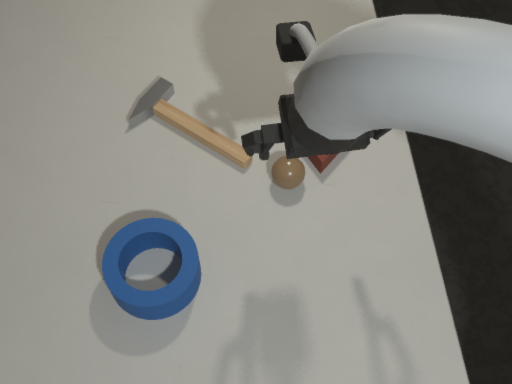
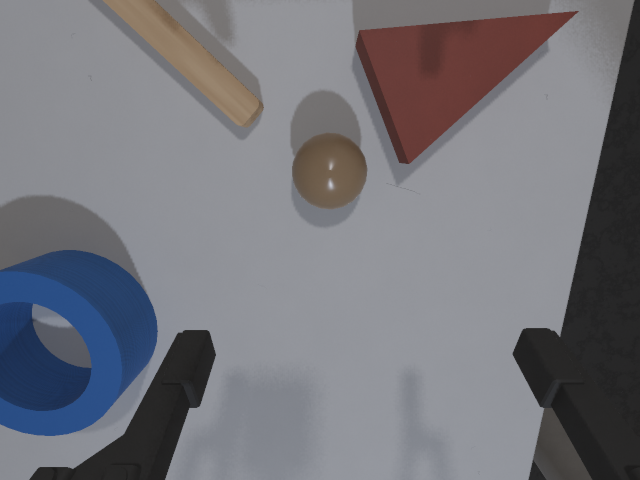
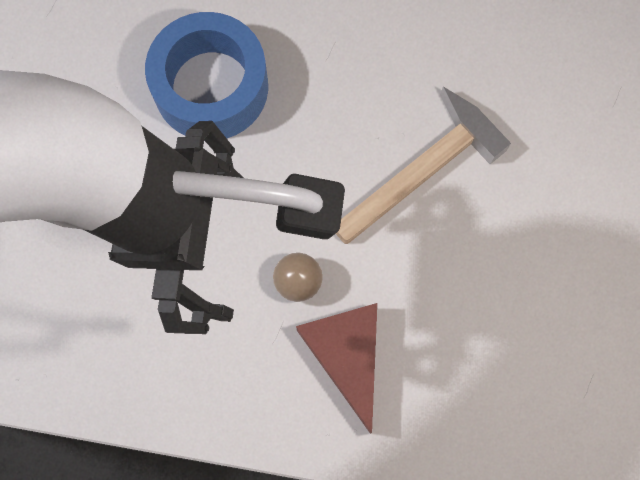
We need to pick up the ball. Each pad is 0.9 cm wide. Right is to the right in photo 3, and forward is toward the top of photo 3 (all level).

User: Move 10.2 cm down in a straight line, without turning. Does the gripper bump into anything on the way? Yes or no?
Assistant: No
